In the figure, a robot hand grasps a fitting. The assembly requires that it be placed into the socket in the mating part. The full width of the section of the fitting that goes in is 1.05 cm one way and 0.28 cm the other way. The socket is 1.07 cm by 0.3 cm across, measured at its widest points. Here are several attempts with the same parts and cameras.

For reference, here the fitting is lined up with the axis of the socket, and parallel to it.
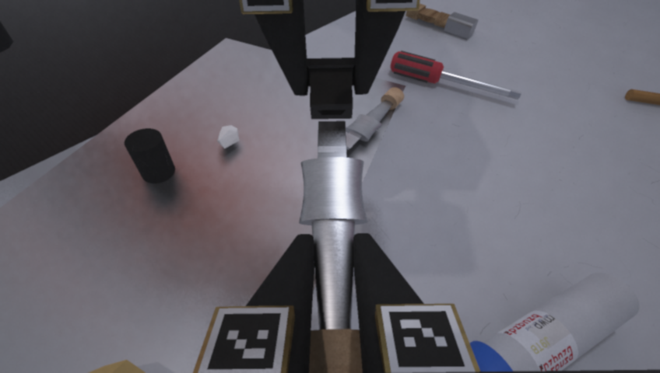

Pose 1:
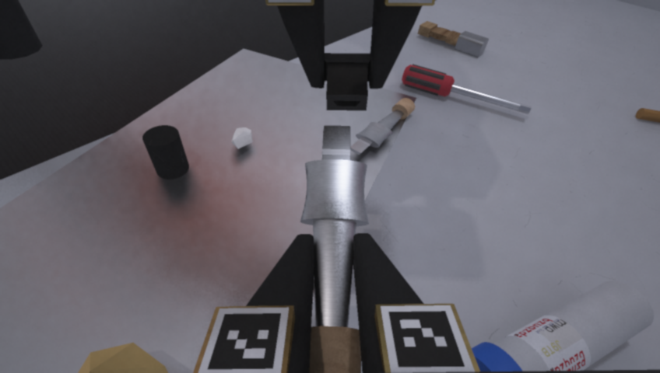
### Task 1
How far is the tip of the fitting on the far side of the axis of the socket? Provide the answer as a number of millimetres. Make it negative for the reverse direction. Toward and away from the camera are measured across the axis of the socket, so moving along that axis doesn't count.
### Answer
2
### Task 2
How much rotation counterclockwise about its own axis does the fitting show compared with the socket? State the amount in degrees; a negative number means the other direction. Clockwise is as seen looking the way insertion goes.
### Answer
-1
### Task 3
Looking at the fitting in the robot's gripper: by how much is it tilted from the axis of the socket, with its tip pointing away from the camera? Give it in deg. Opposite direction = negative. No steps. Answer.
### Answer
0
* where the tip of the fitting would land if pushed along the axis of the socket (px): (337, 106)
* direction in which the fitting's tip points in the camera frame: [0.03, -0.86, 0.51]

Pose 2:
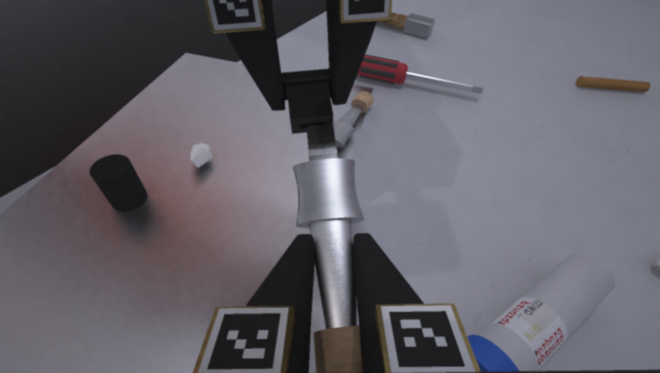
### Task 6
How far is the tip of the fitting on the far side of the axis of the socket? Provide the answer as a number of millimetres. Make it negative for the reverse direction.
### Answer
1
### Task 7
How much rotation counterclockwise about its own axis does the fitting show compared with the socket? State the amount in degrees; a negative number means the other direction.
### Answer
2
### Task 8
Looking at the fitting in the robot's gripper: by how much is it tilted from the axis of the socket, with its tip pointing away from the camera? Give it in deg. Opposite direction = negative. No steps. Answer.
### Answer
2
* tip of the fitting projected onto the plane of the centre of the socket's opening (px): (319, 126)
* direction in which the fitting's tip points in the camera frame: [-0.10, -0.86, 0.49]
